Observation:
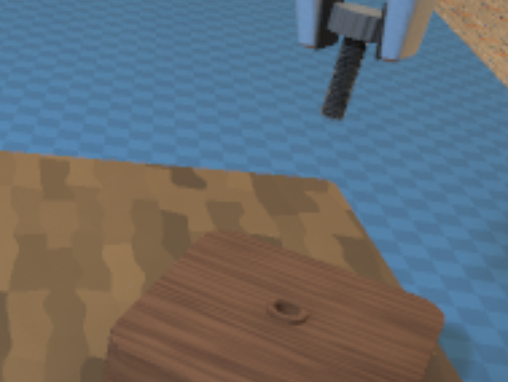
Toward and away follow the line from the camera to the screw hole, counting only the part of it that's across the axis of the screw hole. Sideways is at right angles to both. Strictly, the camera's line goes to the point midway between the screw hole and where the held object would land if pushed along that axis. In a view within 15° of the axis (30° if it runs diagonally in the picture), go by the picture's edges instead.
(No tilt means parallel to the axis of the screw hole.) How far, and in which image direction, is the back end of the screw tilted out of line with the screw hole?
2.5° to the right
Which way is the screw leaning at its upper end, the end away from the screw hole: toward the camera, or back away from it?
Back away from it
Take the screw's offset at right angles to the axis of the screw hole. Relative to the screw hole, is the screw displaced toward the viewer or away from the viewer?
Toward the viewer
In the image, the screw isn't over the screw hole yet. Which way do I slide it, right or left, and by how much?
Right, 3.1 mm
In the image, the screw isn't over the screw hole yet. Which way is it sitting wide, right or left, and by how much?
Left, 3.1 mm
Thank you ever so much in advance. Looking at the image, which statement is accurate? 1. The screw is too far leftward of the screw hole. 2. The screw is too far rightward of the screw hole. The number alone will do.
1
